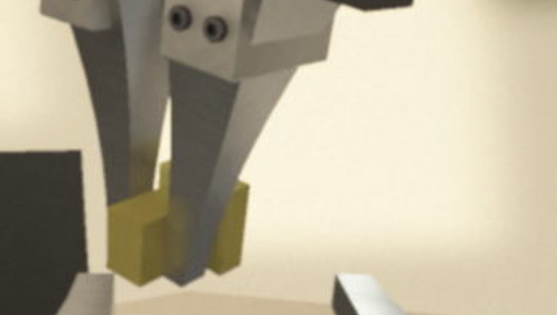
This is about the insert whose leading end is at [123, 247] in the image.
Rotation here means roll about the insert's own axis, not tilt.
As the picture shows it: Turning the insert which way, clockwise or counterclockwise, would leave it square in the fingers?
clockwise
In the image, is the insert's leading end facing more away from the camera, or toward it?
toward
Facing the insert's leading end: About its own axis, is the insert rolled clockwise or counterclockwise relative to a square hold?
counterclockwise
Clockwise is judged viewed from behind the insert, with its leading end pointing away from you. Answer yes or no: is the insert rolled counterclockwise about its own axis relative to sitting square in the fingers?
no
